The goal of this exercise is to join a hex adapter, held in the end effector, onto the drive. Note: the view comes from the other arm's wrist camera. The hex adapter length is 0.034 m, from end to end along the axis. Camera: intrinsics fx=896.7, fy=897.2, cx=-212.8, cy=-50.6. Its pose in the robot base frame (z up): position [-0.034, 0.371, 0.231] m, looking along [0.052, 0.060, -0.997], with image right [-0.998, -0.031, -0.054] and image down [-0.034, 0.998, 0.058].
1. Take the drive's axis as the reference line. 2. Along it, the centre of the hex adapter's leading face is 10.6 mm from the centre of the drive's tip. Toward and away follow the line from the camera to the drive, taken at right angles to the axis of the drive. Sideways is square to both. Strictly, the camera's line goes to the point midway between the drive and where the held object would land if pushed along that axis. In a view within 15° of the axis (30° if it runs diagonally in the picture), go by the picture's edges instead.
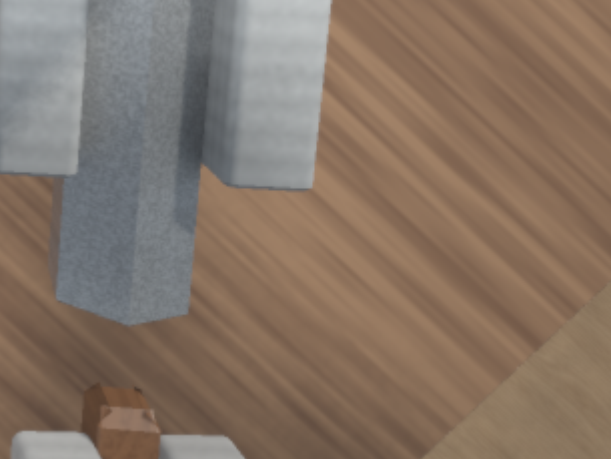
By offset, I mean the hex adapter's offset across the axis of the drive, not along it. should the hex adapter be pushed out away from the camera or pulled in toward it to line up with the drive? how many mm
pulled in toward the camera, 1.7 mm
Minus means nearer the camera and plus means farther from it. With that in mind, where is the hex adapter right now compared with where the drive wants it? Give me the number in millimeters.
+1.7 mm
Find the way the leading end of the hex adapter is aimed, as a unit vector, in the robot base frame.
[0.00, 1.00, -0.06]
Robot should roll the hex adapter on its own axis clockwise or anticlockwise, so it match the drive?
anticlockwise
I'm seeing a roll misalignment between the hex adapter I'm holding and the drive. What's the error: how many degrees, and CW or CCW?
5° CW
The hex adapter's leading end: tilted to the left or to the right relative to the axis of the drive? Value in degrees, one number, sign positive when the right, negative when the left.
0
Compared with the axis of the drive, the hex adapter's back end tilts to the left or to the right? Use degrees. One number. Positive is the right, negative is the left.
0
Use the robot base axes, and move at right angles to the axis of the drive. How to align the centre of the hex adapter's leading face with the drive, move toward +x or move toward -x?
-x
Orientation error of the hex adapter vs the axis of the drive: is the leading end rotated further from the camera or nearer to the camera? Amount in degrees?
0°
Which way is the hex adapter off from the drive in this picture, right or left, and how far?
Left, 1.6 mm
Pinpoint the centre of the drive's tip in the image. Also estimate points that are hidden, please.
(122, 397)
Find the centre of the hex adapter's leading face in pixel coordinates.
(114, 291)
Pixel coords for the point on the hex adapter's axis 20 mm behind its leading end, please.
(128, 107)
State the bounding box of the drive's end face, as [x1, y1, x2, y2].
[90, 381, 155, 415]
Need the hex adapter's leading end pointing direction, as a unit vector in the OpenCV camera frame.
[-0.03, 0.99, 0.12]
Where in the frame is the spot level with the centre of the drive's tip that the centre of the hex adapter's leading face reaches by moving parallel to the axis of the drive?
(107, 385)
